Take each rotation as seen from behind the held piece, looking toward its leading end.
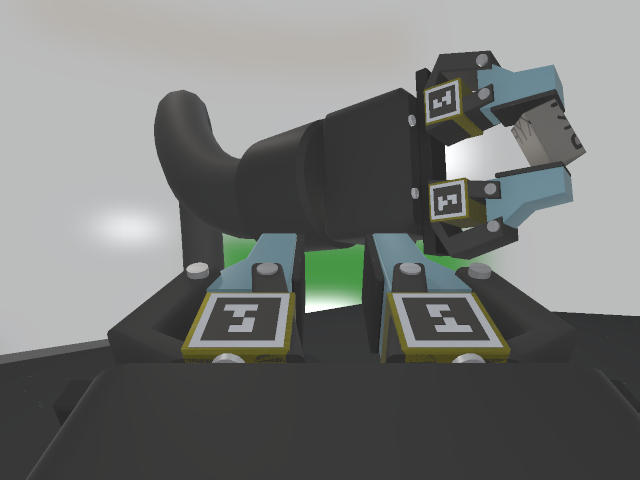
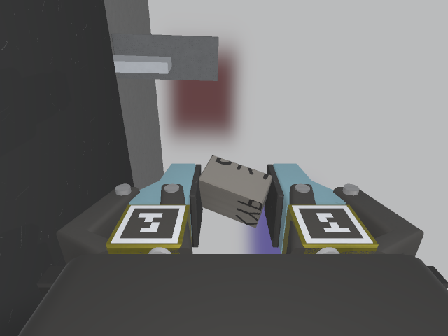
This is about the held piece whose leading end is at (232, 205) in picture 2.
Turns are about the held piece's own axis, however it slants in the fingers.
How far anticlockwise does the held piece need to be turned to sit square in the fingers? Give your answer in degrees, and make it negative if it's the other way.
23
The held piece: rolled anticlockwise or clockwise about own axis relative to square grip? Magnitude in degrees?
23 deg clockwise
